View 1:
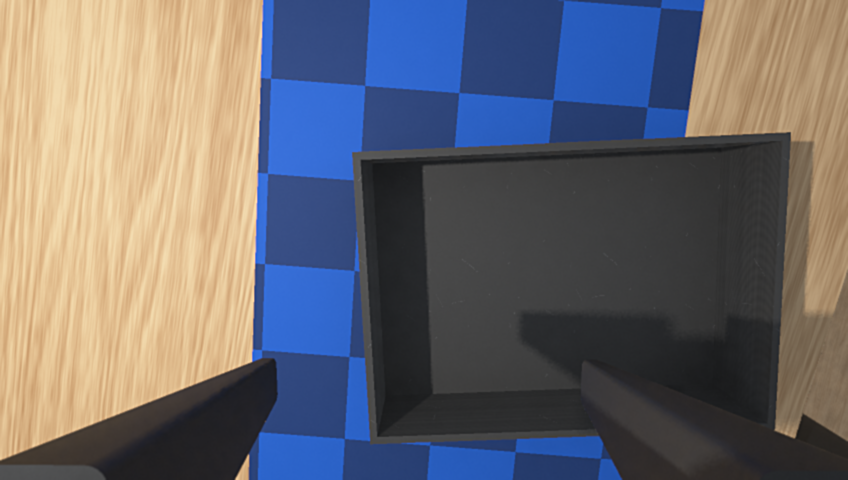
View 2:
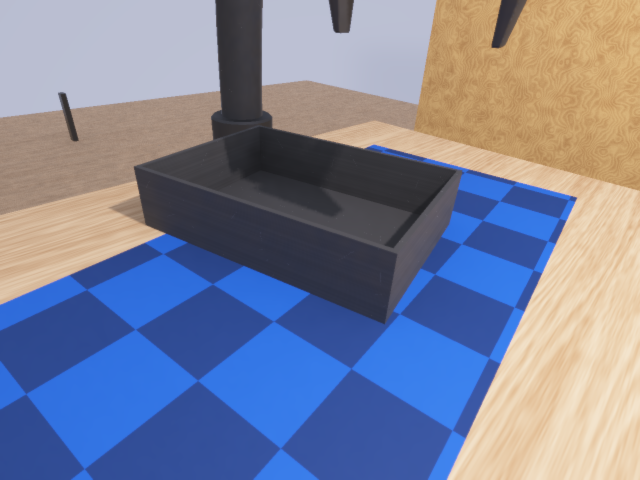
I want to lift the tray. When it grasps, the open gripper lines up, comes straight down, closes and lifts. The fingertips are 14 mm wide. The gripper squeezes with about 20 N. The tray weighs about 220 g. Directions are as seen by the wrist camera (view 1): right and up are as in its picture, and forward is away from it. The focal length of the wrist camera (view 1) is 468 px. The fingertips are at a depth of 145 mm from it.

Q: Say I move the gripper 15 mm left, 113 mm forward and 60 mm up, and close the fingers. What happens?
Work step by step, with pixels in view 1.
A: Open fingertips: (314, 210) and (485, 210)
Their height above the table: 33 mm
Way in: clear.
The fingers overlap it by 19 mm from their tips.
Width at the pads: 3 mm
Once gripped, the pads press on it head-on.
Weight: about 220 g
Center of mass: (552, 281), 118 mm horizontally from the middle of where it's gripped
The pads can hold that.
Answer: It's held firmly, and lifts cleanly.

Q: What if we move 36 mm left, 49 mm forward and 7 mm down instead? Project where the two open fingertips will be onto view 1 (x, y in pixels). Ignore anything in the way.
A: (227, 360) and (453, 361)

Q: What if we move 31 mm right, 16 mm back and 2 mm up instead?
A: (370, 387) and (714, 389)
